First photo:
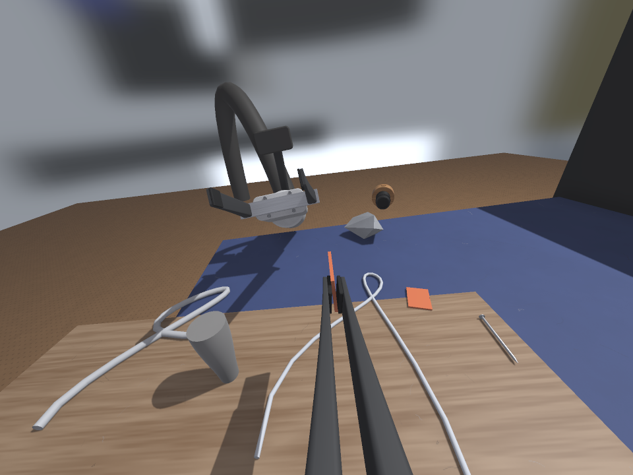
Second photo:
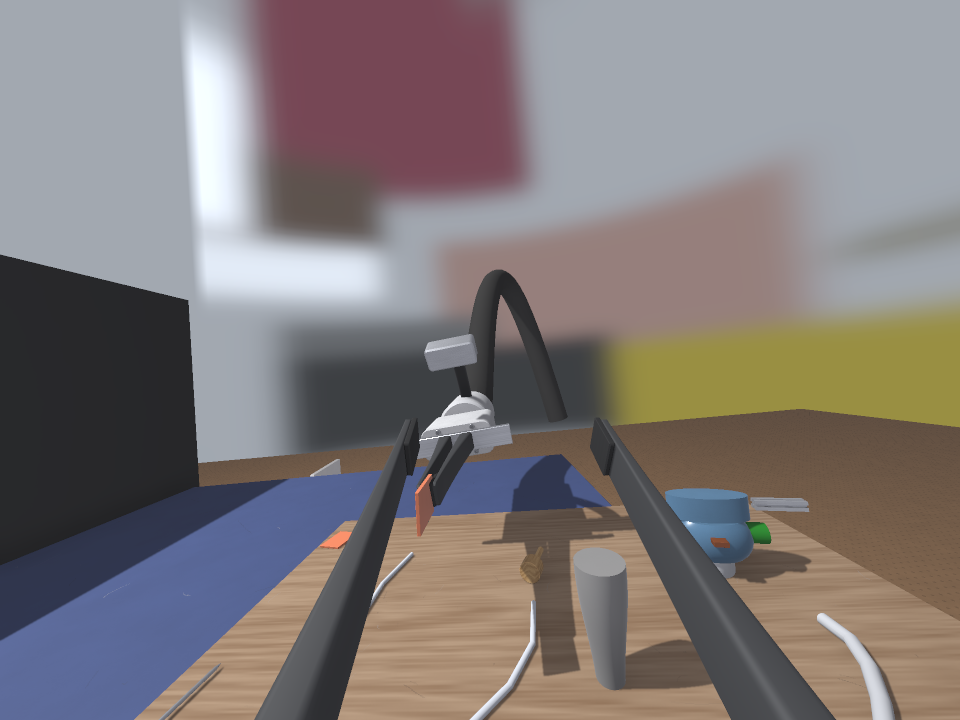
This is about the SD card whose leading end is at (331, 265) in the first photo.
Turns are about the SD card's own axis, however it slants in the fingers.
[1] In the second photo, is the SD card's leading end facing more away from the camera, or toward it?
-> toward

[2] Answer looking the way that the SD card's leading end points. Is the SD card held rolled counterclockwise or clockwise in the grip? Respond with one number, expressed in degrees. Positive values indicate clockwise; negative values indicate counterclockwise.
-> -7
